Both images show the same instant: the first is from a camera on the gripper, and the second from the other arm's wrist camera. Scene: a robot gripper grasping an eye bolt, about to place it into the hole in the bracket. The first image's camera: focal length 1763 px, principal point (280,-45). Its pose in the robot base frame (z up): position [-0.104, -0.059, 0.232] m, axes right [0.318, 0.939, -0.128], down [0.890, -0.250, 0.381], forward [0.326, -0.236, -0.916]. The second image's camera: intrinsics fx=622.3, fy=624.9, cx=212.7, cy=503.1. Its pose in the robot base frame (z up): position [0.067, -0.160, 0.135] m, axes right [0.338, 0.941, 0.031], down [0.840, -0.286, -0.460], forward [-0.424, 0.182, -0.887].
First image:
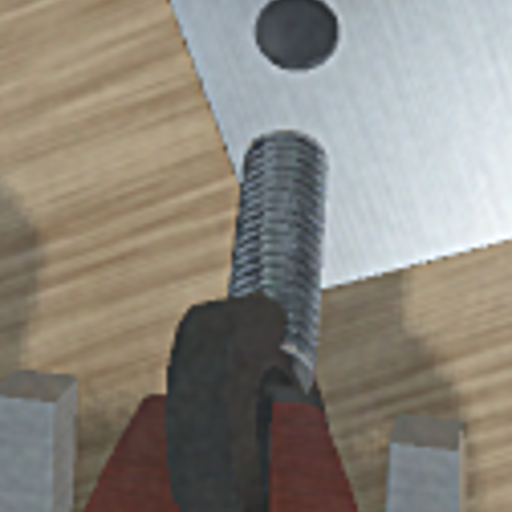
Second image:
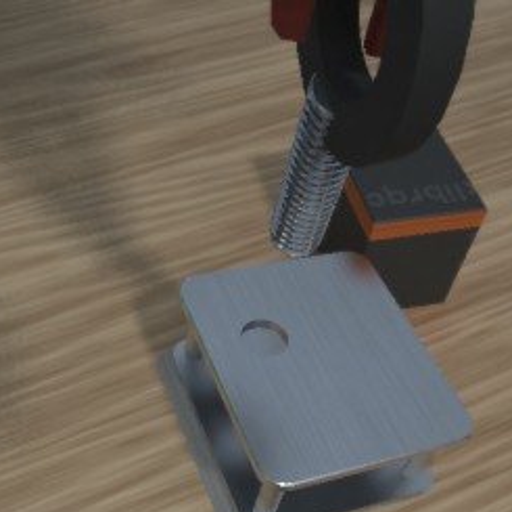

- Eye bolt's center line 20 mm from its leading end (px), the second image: (323,150)
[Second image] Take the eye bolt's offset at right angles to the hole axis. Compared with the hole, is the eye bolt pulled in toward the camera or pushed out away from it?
Pulled in
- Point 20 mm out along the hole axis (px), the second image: (283,265)
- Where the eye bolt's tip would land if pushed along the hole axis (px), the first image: (295,53)
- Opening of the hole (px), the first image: (297,32)
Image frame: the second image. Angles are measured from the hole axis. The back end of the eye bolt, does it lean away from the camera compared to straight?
No
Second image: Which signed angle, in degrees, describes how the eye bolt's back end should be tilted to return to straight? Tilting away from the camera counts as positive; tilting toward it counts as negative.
+16°
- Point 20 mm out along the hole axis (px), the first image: (291,99)
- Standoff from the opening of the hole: 29.5 mm
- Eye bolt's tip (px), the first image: (286,159)
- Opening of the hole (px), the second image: (264,337)
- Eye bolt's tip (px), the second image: (294,234)
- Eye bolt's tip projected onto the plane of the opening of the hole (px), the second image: (264,347)
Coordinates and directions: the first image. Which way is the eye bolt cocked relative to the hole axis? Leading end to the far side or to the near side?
Near side
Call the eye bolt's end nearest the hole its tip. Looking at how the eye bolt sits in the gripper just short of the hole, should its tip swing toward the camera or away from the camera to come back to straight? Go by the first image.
Its tip should swing 17° away from the camera.
